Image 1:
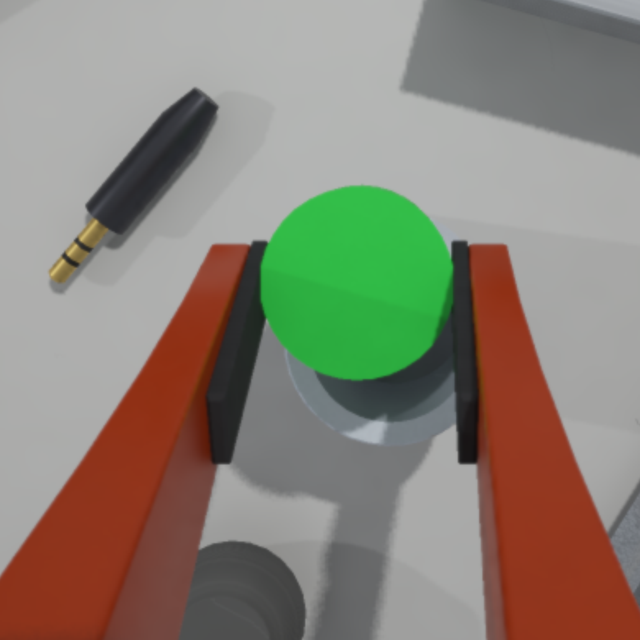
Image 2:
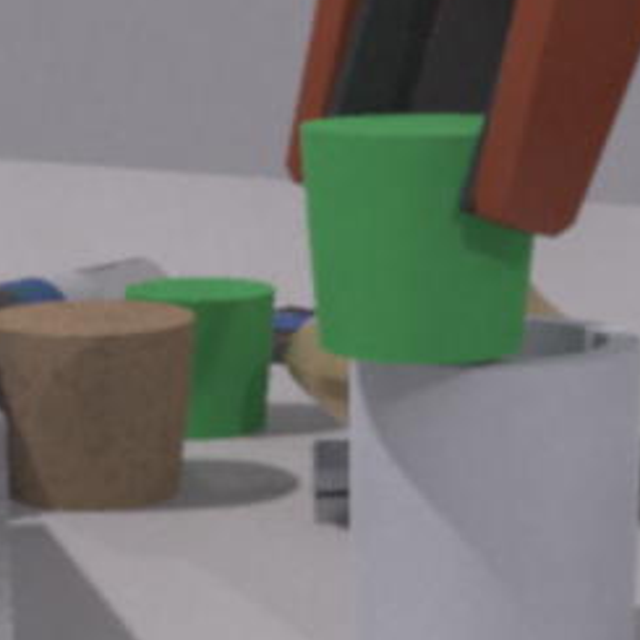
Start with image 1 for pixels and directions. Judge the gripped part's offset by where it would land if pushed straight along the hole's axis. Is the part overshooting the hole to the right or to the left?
left

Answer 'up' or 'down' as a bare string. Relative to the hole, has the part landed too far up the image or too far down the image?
up
